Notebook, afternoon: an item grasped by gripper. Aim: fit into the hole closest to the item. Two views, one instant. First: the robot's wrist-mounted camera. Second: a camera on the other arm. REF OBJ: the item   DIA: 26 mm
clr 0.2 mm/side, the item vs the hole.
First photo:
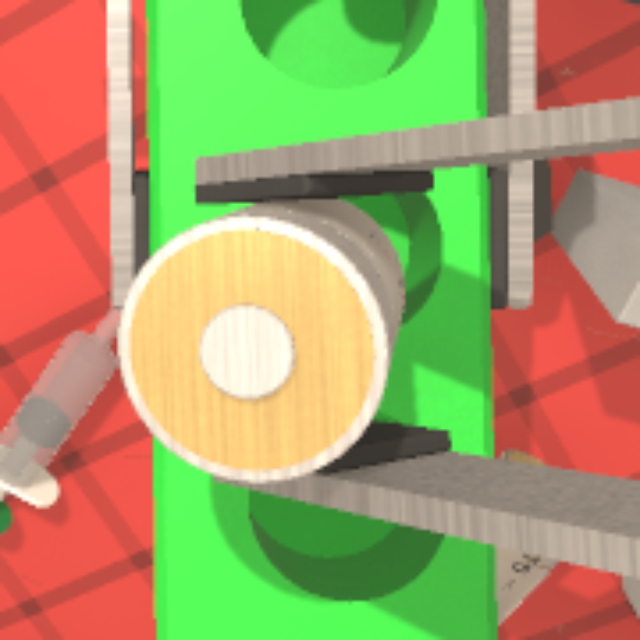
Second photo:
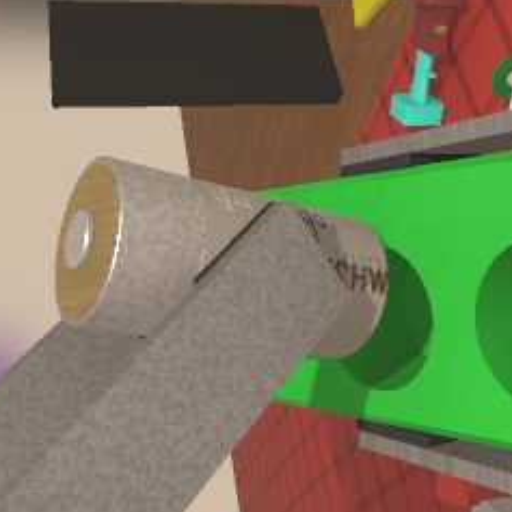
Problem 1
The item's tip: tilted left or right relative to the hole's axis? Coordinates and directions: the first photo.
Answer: right
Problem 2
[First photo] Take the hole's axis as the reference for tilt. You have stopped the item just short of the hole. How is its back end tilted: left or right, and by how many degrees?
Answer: Left, 12°
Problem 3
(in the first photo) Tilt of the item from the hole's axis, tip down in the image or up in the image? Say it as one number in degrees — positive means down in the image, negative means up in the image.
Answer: -4
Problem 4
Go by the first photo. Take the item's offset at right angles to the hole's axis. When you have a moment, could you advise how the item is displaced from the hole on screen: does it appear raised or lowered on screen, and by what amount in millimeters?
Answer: Lowered, 6 mm
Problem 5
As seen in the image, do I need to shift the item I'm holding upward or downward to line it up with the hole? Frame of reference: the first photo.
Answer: upward
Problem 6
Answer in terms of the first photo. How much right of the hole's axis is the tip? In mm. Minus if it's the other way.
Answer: -6
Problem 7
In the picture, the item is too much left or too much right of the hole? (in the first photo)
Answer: Too much left
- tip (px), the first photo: (303, 288)
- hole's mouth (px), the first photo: (342, 247)
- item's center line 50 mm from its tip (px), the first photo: (247, 350)
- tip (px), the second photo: (340, 287)
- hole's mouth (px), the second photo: (374, 317)
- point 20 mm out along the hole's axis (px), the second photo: (290, 329)
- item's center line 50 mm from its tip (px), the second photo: (83, 240)
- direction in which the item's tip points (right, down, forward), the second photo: [0.83, 0.18, 0.52]
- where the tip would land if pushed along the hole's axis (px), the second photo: (351, 286)
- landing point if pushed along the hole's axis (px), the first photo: (301, 287)
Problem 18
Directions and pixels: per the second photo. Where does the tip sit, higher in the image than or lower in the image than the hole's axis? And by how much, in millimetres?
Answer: higher, 6 mm
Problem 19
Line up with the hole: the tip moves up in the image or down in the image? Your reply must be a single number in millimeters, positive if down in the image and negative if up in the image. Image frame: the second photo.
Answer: 6
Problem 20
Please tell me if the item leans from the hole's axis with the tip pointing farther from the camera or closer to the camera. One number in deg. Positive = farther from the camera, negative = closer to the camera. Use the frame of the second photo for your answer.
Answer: -3
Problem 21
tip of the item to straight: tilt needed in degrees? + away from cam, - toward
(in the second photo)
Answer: +3°
